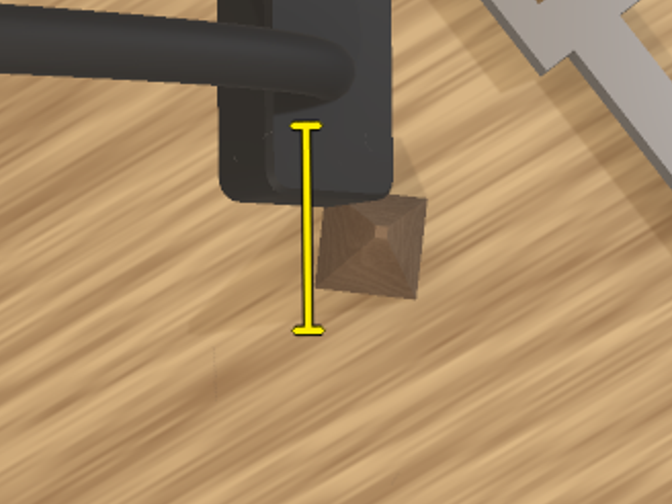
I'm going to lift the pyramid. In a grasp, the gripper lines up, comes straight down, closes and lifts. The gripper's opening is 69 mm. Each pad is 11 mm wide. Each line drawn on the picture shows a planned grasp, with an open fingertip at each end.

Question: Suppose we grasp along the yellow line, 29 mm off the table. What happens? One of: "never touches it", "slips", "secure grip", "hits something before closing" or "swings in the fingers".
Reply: never touches it
